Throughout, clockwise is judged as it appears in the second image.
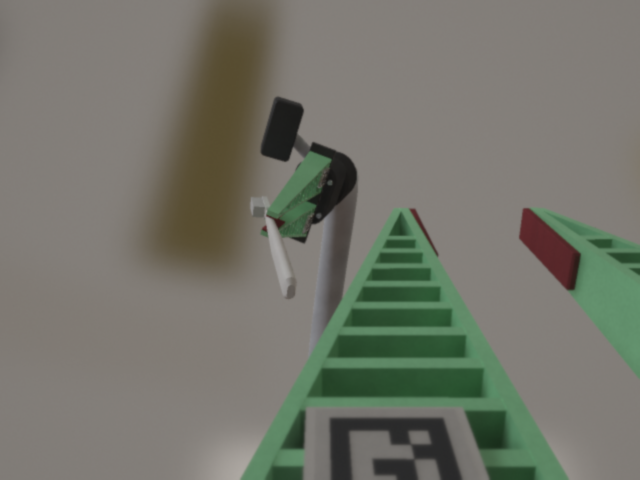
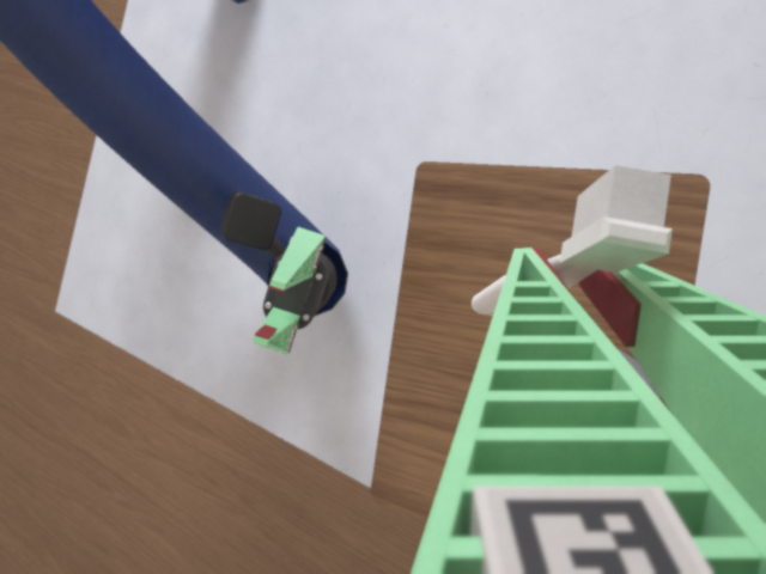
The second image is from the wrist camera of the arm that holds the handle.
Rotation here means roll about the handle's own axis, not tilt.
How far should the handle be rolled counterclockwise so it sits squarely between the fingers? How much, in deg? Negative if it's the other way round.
10

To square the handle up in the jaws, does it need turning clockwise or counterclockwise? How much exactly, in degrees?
10 degrees counterclockwise
